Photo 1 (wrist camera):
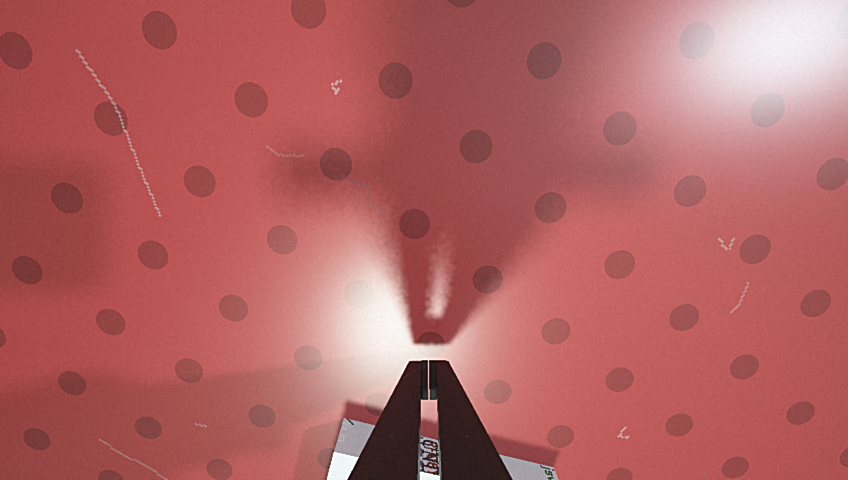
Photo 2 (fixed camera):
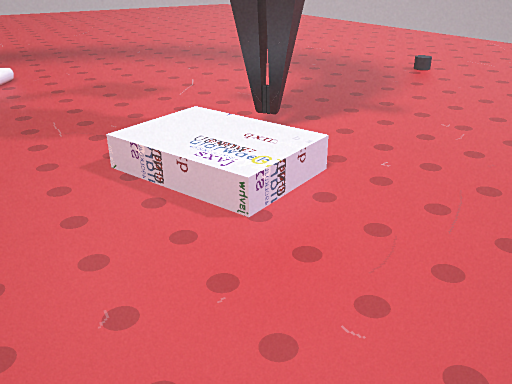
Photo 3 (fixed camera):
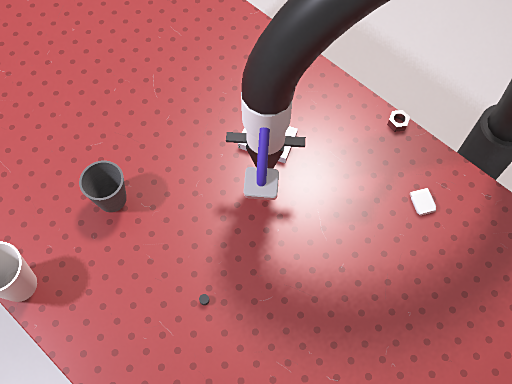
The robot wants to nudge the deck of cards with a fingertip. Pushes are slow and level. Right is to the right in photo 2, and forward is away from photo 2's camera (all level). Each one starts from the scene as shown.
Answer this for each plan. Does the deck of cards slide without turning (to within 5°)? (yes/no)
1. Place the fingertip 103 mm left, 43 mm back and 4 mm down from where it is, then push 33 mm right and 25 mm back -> no
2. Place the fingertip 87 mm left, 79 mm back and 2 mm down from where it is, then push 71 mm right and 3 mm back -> no
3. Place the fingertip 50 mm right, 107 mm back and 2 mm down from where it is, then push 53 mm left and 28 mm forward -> yes
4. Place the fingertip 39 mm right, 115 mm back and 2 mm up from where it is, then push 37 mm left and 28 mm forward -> yes
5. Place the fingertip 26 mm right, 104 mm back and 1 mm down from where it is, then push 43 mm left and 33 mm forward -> yes
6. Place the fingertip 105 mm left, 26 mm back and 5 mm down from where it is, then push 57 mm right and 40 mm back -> no
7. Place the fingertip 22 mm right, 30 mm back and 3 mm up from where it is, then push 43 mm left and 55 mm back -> no
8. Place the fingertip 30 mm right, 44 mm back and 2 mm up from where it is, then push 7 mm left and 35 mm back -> no
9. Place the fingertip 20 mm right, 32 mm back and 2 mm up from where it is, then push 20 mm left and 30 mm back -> no
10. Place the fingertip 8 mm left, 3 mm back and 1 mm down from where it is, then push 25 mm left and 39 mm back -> no
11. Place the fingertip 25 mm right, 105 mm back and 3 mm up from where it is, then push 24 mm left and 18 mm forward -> yes
